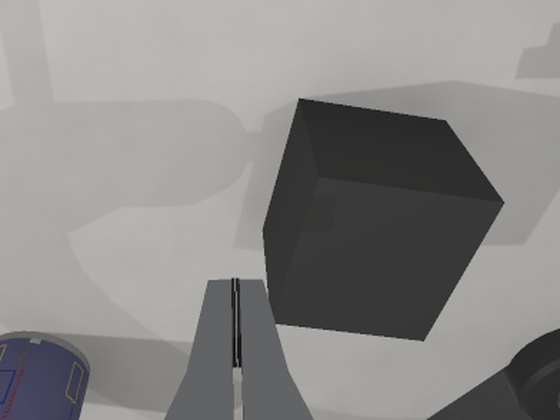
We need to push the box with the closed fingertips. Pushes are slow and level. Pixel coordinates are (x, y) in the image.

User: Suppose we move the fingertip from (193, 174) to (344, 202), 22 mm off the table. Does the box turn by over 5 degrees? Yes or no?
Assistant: No
